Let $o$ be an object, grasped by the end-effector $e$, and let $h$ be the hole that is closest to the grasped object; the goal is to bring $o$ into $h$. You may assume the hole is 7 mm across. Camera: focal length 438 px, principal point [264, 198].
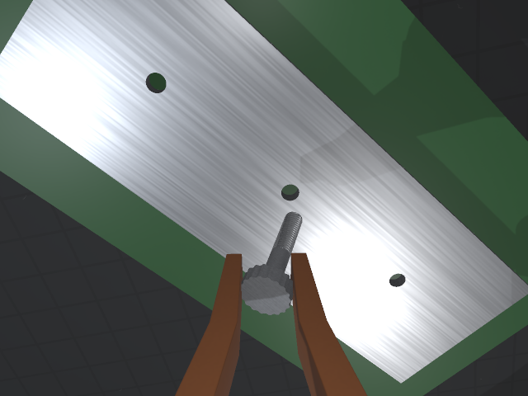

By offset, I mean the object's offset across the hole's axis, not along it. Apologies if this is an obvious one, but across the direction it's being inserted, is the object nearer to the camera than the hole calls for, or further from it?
nearer
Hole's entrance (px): [290, 192]
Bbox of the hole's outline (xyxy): [281, 184, 299, 200]
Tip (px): [293, 218]
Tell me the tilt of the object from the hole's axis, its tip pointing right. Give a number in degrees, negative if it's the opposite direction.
18
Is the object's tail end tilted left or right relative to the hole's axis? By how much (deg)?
18 degrees left
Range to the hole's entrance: 16.8 cm
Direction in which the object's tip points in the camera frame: [0.28, -0.55, 0.79]
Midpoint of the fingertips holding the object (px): [266, 269]
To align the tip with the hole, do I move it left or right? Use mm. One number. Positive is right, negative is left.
0.0
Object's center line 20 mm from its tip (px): [278, 258]
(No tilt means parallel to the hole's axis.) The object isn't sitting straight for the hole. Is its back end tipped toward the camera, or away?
Away
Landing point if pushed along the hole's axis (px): [289, 187]
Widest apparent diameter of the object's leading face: 18 px
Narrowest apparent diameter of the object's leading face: 14 px
